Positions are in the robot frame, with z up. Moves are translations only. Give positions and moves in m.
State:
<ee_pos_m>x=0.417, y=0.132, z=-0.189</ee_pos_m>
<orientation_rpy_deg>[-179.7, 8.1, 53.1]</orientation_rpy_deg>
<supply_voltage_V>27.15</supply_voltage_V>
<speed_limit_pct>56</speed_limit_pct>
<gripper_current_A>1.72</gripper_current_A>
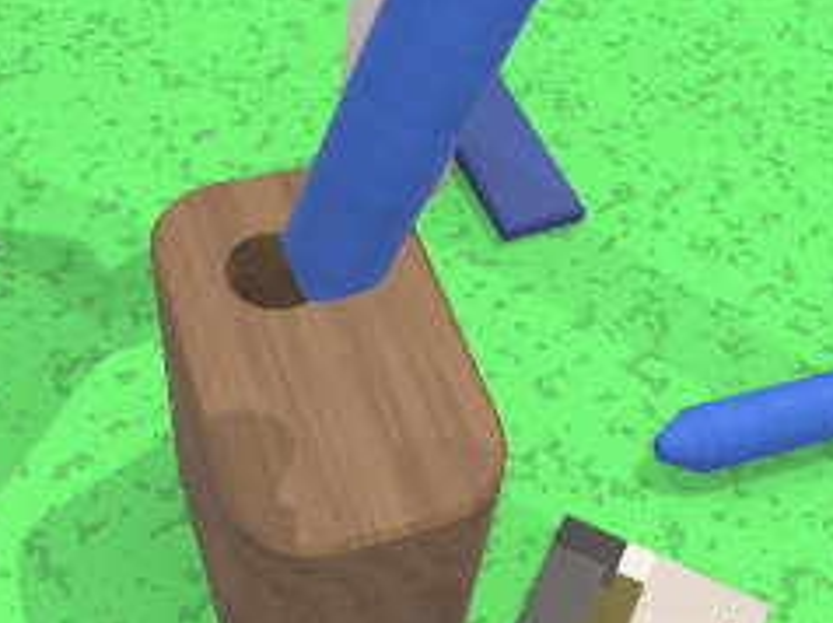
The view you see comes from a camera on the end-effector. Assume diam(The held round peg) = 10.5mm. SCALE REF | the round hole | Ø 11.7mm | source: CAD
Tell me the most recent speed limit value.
56%
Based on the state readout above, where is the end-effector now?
x=0.417, y=0.132, z=-0.189
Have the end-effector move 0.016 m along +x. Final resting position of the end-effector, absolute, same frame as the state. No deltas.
x=0.433, y=0.132, z=-0.189
